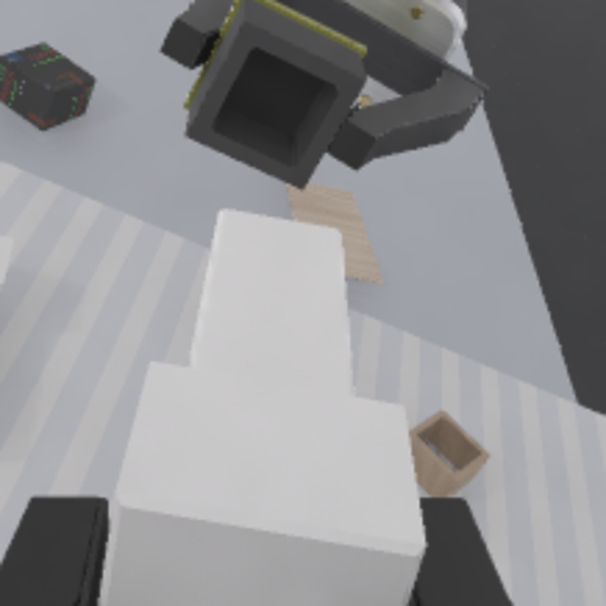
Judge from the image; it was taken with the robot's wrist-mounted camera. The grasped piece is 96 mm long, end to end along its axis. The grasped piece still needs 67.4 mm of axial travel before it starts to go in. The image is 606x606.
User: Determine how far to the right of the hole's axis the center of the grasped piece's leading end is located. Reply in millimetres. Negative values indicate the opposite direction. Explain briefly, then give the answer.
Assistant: Tip at (270, 273), hole at (274, 109)
Gap along the axis ≈ 67.4 mm
Pushed straight in, it lands at (266, 146)
Its miss has a component of 9.5 px to the left
Scale that way ≈ 3.76 px/mm
Offset = 9.5 / 3.76 = 2.5 mm
So: -2.5
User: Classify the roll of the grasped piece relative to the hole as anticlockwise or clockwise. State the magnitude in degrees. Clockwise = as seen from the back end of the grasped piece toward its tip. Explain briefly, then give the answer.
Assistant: Across its tip, its midline runs from (209, 263) to (330, 284)
Matched to the hole, that would run from (214, 247) to (324, 299)
So it's rolled about 17° anticlockwise
So: 17° anticlockwise
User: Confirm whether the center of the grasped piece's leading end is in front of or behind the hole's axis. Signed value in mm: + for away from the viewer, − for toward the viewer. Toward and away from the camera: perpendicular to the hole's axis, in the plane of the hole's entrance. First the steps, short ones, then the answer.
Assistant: Tip at (270, 273), hole at (274, 109)
Gap along the axis ≈ 67.4 mm
Pushed straight in, it lands at (266, 146)
Its miss has a component of 36.7 px away from the viewer
Scale that way ≈ 3.49 px/mm
Offset = 36.7 / 3.49 = 10.5 mm
So: 10.5
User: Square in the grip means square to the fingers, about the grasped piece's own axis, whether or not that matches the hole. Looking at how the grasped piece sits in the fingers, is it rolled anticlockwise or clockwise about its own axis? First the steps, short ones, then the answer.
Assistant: Across its tip, its midline runs from (209, 263) to (330, 284)
Square in the fingers, that would run from (208, 272) to (331, 275)
So it's rolled about 10° clockwise
So: Clockwise
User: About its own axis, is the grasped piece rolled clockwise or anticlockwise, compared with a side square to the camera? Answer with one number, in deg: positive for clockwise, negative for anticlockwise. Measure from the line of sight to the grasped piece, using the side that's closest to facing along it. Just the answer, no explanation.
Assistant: 7
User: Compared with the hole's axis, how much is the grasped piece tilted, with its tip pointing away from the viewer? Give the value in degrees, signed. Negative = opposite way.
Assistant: 3
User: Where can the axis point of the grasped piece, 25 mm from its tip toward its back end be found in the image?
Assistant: (265, 335)
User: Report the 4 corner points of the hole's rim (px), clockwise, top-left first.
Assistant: (252, 45), (342, 88), (295, 169), (209, 129)
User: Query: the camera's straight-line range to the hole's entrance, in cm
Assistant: 26.3 cm
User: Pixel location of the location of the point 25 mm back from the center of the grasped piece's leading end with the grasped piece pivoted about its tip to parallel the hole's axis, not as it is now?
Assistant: (271, 342)
